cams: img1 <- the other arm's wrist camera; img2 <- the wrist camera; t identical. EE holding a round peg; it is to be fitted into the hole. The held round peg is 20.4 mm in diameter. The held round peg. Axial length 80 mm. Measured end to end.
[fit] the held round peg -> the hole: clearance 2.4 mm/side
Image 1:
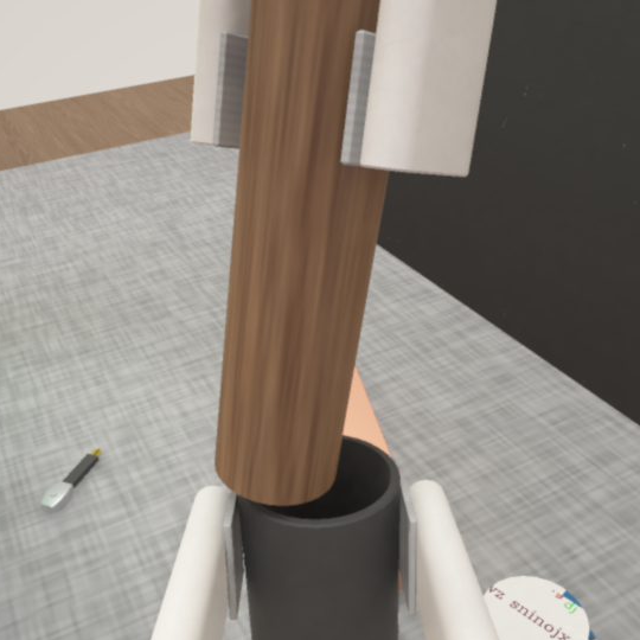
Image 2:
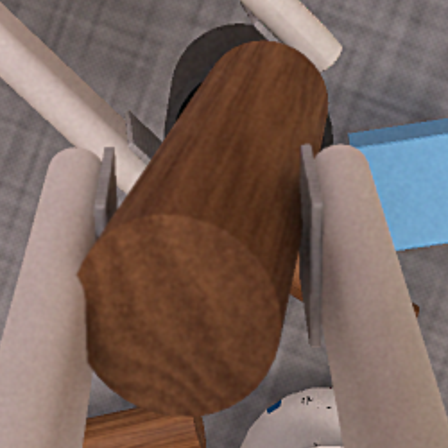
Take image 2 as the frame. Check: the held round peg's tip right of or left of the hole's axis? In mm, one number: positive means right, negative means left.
3

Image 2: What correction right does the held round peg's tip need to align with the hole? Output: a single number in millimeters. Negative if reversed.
-3

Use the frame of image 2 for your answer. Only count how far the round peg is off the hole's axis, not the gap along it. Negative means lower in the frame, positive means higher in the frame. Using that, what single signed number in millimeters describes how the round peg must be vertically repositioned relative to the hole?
-7 mm

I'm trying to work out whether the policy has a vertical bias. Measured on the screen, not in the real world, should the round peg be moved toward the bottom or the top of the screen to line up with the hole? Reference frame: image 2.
Bottom

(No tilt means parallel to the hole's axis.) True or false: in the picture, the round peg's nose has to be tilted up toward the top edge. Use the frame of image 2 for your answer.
False

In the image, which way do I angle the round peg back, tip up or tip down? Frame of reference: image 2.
Tip down

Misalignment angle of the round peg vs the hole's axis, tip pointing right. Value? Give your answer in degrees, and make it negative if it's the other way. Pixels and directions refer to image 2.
9

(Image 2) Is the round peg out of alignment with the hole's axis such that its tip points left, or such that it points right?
Right
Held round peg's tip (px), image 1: (275, 465)
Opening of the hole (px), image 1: (318, 474)
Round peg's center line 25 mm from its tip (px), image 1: (292, 333)
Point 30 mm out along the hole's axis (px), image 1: (311, 314)
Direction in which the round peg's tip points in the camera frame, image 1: [-0.12, 0.87, 0.48]
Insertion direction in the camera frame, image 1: [0.04, 0.90, 0.43]
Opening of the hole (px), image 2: (248, 140)
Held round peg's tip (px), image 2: (265, 101)
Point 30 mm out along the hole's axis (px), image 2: (256, 188)
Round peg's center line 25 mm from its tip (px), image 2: (246, 146)
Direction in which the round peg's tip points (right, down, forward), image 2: [0.20, -0.15, 0.97]
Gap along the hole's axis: 5 mm
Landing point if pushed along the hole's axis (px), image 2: (263, 96)
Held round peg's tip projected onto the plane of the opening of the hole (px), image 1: (277, 487)

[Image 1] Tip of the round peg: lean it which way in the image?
Right

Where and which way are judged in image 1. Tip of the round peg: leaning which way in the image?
Left
